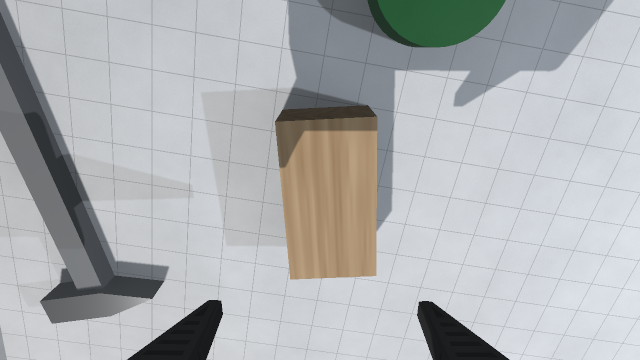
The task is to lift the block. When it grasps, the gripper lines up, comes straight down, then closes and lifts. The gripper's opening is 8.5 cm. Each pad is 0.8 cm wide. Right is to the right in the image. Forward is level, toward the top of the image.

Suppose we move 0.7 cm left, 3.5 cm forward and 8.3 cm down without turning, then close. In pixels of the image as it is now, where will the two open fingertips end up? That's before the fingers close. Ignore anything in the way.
(241, 169) and (377, 170)

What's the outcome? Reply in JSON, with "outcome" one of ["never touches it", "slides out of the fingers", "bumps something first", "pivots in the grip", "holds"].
{"outcome": "holds"}

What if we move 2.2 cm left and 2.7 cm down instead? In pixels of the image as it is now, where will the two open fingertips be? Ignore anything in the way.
(193, 270) and (361, 271)

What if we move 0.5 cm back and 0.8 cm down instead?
(228, 303) and (412, 304)

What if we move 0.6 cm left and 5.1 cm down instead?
(234, 244) and (383, 245)
